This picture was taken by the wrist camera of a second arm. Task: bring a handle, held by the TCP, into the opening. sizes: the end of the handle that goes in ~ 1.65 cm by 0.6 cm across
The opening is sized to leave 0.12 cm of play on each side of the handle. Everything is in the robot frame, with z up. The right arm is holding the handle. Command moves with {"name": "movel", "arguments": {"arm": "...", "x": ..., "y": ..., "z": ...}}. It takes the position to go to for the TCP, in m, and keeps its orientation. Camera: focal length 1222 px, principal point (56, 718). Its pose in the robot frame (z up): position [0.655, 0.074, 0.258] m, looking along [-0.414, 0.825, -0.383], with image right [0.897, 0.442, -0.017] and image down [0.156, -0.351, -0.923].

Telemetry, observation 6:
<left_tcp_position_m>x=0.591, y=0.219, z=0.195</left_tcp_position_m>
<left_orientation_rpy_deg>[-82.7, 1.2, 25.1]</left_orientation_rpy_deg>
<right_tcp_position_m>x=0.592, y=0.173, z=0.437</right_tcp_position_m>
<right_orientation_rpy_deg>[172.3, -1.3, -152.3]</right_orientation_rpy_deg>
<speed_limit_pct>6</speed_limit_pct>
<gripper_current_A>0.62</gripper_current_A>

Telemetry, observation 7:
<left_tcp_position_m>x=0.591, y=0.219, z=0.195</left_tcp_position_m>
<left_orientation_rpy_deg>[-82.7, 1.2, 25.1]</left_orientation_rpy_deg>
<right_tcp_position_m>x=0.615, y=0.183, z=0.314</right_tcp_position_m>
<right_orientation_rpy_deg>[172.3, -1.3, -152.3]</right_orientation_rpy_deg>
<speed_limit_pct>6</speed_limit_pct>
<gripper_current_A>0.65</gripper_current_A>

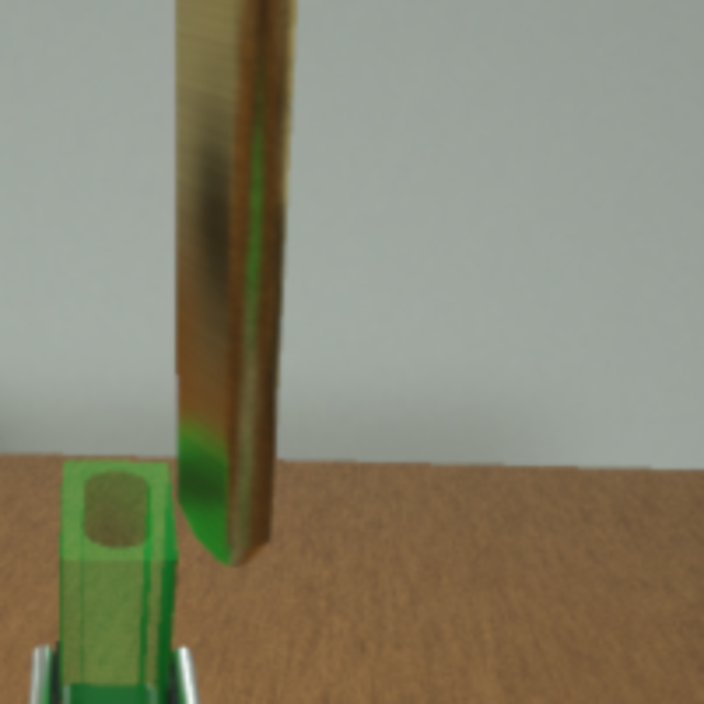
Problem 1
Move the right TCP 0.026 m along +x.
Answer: {"name": "movel", "arguments": {"arm": "right", "x": 0.641, "y": 0.183, "z": 0.314}}
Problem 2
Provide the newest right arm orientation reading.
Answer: [172.3, -1.3, -152.3]
